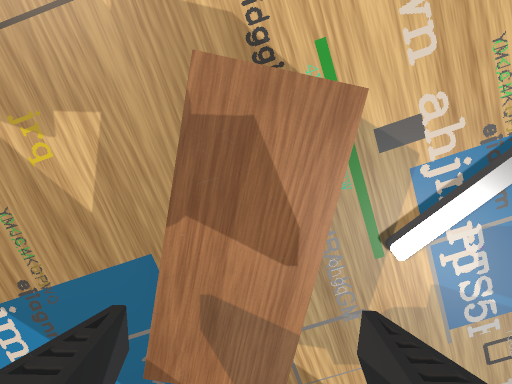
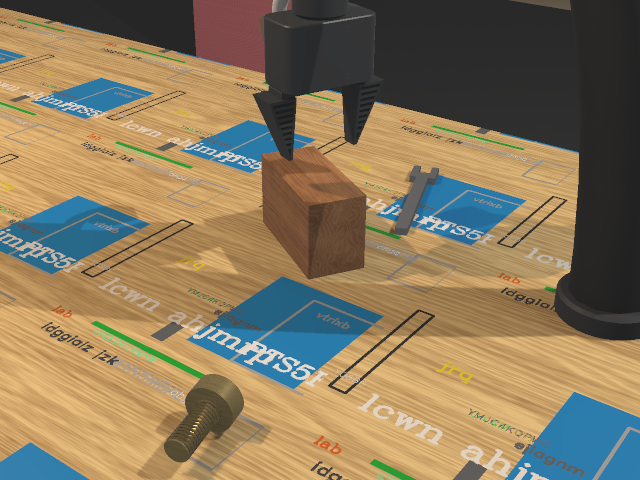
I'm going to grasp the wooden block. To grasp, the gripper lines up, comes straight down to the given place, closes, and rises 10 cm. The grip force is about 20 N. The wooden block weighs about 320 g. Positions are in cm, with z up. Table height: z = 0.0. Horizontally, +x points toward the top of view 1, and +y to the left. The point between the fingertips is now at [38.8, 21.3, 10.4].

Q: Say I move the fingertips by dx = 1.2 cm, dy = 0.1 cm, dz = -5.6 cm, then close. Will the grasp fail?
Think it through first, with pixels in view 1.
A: Open fingertips: [167, 221] and [320, 225]
Their height above the table: 4.8 cm
Way in: clear.
The fingers overlap it by 2.7 cm from their tips.
Width at the pads: 6.0 cm
Once gripped, the pads press on it about 10° from head-on.
Weight: about 320 g
Center of mass: [245, 215], 0.1 cm horizontally from the middle of where it's gripped
The pads can hold that.
Answer: No.

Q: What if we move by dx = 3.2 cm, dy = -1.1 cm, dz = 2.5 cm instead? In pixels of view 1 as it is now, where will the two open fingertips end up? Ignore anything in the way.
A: [124, 267] and [469, 275]

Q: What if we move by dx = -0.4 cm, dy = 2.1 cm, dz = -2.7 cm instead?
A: [97, 290] and [280, 294]

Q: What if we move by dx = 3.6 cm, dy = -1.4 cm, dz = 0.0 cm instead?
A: [169, 206] and [424, 213]

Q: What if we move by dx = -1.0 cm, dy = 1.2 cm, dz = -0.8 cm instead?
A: [101, 337] and [311, 342]
